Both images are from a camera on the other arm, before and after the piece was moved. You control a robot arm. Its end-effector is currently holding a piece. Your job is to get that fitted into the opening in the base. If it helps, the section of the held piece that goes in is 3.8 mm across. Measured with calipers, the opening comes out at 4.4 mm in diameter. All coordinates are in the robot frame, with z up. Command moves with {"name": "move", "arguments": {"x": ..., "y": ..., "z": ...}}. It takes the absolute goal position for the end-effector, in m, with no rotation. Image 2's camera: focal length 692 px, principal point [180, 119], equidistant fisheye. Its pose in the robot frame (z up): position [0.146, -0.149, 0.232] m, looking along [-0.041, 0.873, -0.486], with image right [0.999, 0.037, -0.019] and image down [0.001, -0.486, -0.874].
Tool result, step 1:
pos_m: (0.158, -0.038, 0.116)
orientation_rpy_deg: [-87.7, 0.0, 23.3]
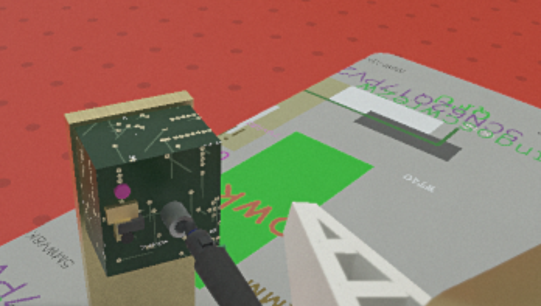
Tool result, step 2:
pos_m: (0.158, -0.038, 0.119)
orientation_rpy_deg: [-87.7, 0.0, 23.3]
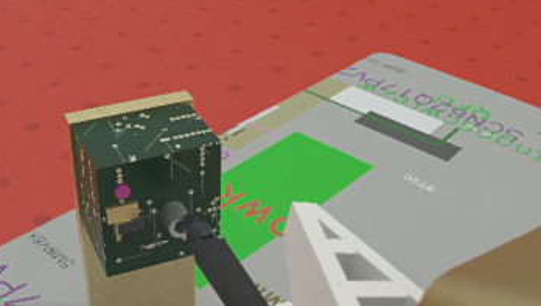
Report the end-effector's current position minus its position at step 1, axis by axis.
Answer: (0.000, 0.000, 0.003)
